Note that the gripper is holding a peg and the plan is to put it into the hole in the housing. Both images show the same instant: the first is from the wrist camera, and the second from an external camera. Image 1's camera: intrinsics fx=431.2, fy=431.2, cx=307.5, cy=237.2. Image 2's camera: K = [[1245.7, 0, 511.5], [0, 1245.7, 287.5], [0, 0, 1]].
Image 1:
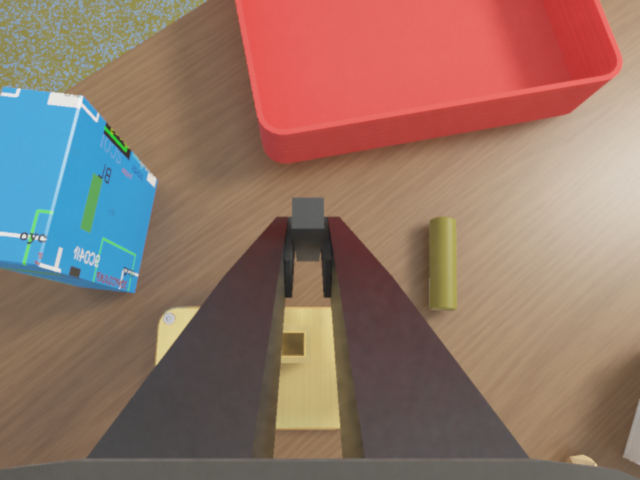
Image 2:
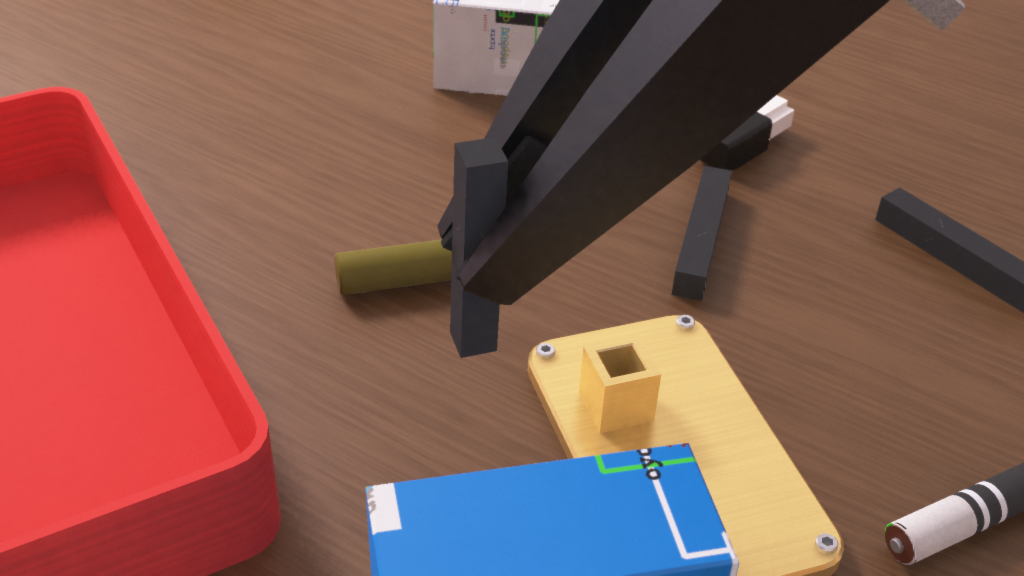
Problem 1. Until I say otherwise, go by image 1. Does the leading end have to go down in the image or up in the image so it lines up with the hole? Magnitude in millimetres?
37.5 mm down

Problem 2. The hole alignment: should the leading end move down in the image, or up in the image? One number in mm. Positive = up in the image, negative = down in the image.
-37.5

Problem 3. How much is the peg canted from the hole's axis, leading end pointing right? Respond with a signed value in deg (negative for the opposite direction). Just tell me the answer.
1

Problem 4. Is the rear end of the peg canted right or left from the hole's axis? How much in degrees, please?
1° left

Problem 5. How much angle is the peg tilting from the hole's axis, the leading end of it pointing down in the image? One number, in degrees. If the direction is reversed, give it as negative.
-1

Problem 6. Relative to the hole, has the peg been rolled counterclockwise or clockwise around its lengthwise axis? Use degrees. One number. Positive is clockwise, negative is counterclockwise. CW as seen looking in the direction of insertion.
0
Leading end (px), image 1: (307, 250)
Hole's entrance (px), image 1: (292, 344)
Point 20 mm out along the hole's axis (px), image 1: (292, 344)
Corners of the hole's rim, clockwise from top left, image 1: (281, 332), (304, 332), (304, 356), (281, 356)
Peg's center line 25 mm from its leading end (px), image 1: (307, 236)
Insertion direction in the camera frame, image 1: [-0.03, 0.23, 0.97]
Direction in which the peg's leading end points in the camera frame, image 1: [0.00, 0.22, 0.98]
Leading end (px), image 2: (473, 341)
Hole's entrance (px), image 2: (622, 360)
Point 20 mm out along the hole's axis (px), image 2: (629, 300)
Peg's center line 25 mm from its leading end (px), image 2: (476, 263)
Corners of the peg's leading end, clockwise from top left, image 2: (450, 332), (485, 325), (497, 351), (460, 358)
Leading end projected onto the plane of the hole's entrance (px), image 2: (472, 373)
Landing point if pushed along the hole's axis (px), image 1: (307, 255)
